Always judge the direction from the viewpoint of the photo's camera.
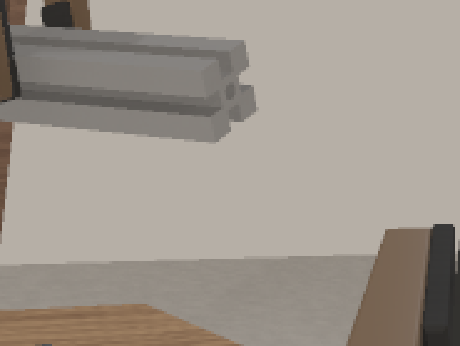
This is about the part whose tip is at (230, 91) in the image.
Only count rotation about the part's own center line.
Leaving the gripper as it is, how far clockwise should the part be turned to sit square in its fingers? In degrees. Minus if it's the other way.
27
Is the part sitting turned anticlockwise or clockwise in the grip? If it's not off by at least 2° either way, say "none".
Anticlockwise
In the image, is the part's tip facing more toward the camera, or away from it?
Toward
